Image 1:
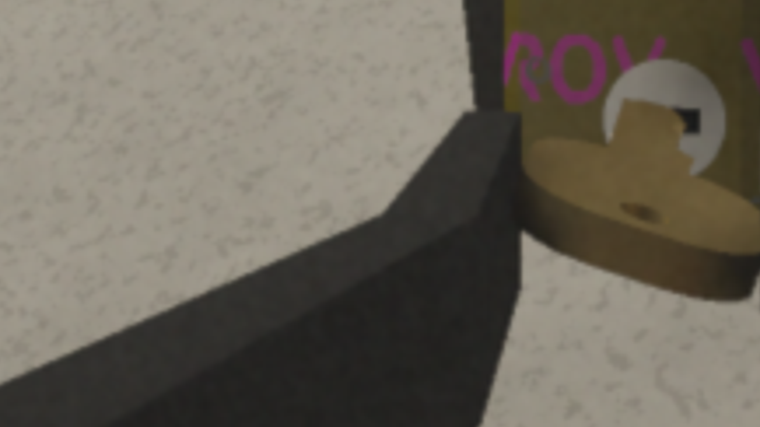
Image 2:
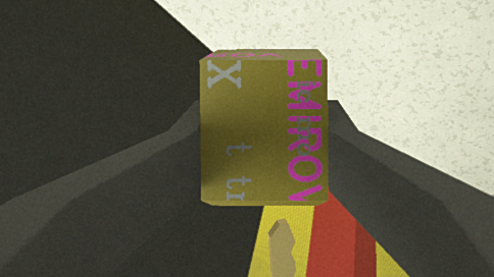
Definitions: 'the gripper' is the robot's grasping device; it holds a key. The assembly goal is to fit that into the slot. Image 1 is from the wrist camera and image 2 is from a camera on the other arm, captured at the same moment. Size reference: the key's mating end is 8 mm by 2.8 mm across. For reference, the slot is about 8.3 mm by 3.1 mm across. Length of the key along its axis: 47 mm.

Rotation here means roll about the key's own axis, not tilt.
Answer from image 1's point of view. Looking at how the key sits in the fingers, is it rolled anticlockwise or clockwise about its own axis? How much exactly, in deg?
clockwise, 17°
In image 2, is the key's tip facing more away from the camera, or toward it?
toward
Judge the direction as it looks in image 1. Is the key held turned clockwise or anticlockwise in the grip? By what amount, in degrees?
clockwise, 17°
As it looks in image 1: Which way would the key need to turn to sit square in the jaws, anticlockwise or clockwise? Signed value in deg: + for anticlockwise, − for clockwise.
+17
